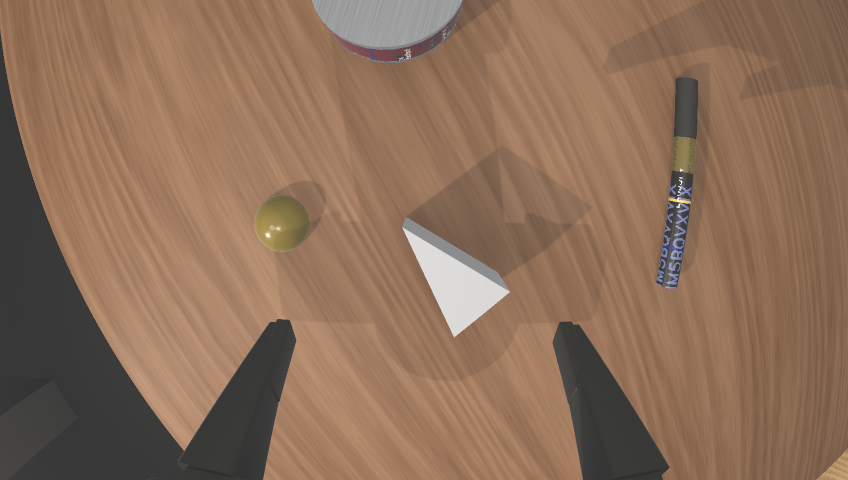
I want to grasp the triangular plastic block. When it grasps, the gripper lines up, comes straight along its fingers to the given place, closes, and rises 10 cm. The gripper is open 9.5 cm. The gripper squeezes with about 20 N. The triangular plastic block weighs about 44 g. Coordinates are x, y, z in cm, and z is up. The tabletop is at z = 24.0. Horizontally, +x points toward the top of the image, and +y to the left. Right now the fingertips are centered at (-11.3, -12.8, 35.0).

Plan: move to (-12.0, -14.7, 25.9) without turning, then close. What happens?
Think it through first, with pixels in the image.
Open fingertips: (375, 278) and (539, 279)
Their height above the table: 1.9 cm
Way in: clear.
The fingers overlap it by 2.5 cm from their tips.
Width at the pads: 4.3 cm
Once gripped, the pads press on it about 10° from head-on.
Weight: about 44 g
Center of mass: (453, 276)
The pads can hold that.
Answer: It's held firmly, and lifts cleanly.

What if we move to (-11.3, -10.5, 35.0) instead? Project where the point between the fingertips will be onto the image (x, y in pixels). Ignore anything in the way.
(358, 333)

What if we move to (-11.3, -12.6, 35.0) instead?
(417, 334)

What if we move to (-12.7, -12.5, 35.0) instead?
(415, 368)

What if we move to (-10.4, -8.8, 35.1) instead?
(310, 309)
